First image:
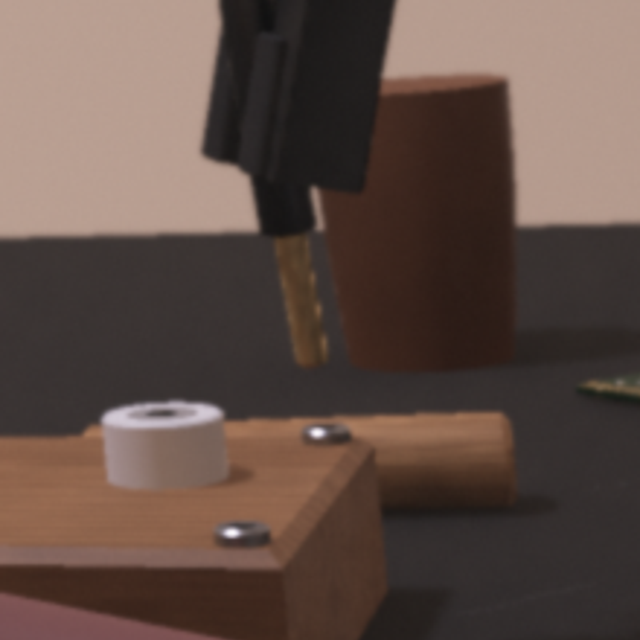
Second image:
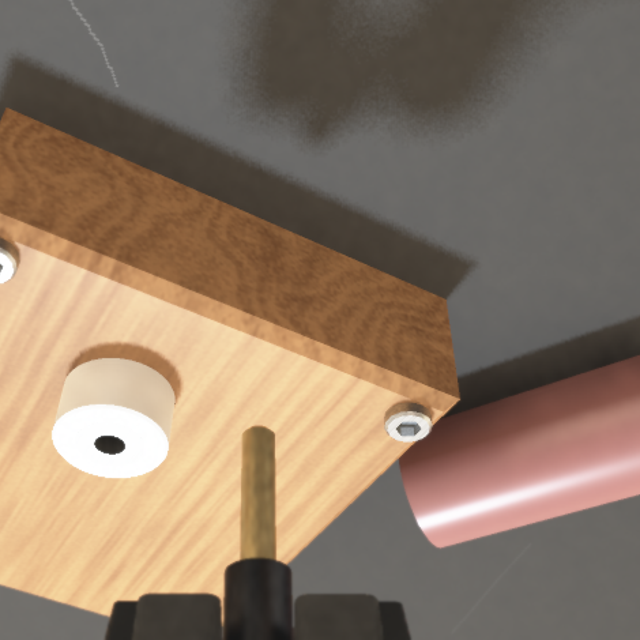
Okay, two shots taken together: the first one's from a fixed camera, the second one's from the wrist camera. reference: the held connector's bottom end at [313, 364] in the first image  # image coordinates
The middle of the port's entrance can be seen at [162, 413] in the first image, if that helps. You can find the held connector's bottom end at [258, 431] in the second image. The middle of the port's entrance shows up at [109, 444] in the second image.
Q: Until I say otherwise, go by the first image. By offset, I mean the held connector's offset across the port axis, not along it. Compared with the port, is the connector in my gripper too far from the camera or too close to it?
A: It's too close to the camera.
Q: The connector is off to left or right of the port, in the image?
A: Right
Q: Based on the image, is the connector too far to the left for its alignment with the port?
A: No
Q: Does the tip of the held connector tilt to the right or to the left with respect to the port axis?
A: Right
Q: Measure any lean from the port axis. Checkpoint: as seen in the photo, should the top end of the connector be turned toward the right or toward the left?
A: right
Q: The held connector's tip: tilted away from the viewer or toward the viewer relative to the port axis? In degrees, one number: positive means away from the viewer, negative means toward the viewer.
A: 4
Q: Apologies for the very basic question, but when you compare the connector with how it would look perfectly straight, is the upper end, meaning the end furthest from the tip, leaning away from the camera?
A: No
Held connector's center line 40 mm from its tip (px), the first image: [258, 63]
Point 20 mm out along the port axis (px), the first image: [148, 269]
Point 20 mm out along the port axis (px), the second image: [84, 575]
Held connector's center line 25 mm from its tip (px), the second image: [257, 636]
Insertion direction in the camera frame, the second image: [0.04, -0.67, 0.74]
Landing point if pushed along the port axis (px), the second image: [261, 378]
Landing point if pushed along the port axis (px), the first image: [319, 429]
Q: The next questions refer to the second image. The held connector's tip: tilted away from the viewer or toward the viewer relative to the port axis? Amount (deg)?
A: Toward, 5 degrees
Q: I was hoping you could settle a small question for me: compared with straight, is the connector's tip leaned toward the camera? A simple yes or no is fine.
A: Yes
